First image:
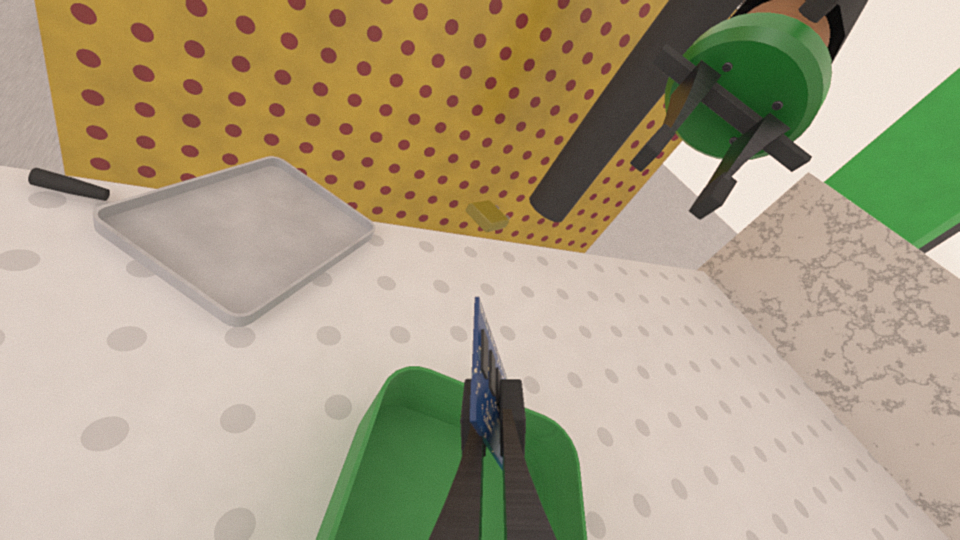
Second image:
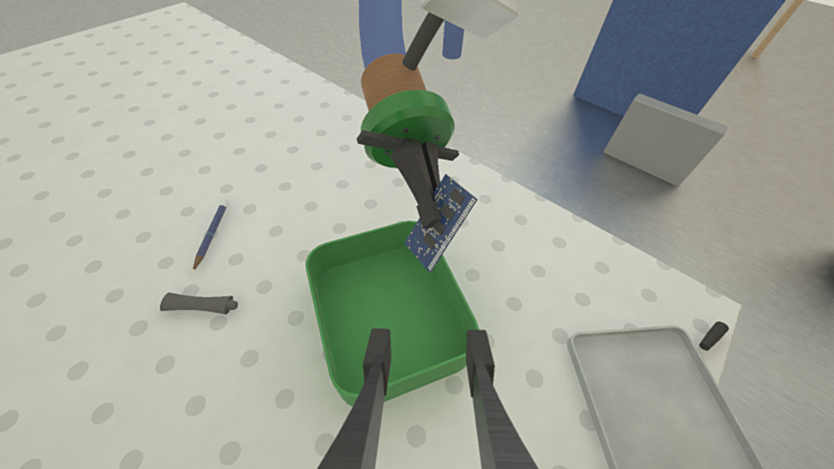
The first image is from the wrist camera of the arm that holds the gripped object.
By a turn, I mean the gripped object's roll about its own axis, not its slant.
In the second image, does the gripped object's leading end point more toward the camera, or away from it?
Toward
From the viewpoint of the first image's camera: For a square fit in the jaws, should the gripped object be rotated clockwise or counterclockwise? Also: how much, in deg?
Clockwise, 10°
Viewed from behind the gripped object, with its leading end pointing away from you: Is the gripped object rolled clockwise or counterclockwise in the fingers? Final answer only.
Counterclockwise
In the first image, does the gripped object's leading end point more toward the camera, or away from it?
Away
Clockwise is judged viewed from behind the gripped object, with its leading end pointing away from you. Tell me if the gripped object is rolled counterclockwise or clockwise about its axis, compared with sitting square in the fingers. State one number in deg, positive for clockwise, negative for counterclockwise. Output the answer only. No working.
-10
